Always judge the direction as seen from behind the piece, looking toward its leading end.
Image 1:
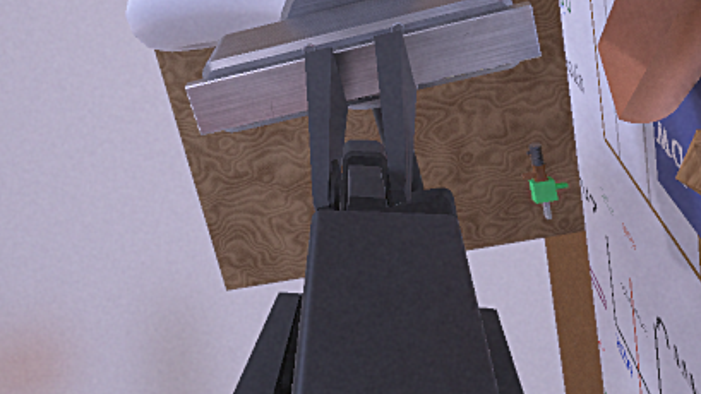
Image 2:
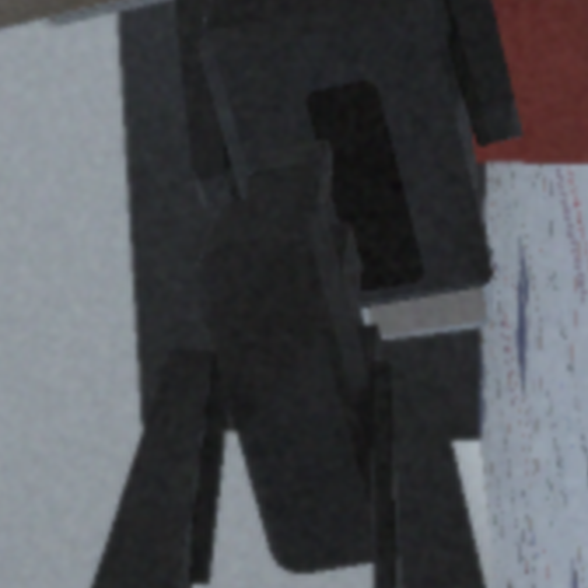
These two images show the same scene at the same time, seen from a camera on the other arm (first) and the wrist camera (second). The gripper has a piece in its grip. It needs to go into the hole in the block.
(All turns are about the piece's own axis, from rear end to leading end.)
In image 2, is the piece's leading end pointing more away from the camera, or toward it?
Away
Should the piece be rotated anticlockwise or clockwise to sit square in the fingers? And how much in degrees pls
17.2° clockwise
